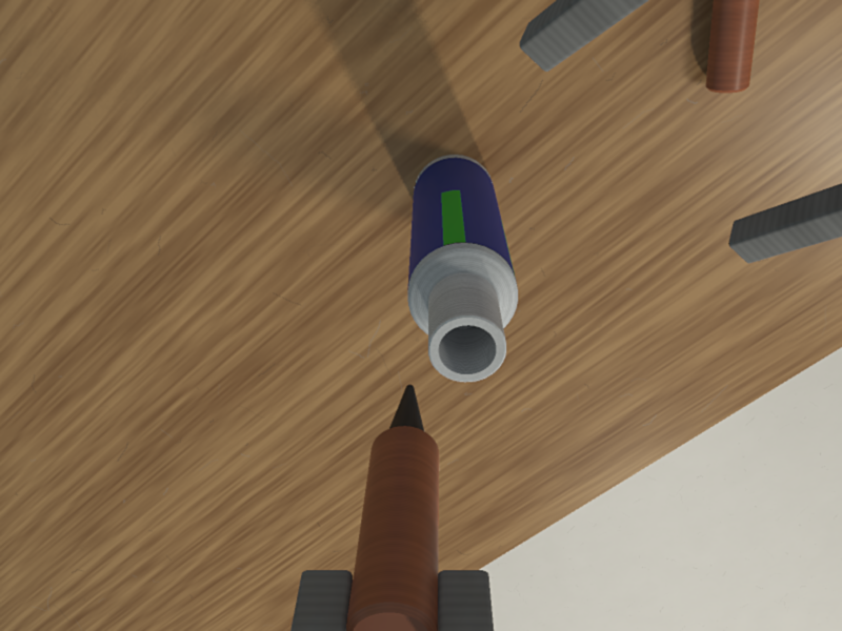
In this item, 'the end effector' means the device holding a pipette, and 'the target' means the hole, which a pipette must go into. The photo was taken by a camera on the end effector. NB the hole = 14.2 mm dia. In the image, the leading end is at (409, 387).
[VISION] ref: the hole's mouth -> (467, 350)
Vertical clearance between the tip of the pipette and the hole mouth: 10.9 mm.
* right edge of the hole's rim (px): (496, 349)
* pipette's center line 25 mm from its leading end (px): (404, 457)
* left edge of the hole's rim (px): (438, 350)
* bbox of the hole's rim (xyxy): [438, 325, 496, 374]
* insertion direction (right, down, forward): [0.01, -0.48, 0.88]
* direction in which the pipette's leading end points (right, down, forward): [0.03, -0.47, 0.88]
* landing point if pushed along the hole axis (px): (411, 362)
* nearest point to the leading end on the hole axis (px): (469, 375)
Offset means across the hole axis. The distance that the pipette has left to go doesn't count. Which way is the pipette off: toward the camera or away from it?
Away from the camera, 3.2 mm.
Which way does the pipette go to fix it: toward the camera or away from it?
Toward the camera, 3.2 mm.
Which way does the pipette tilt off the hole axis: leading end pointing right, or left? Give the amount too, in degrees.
1.0° right
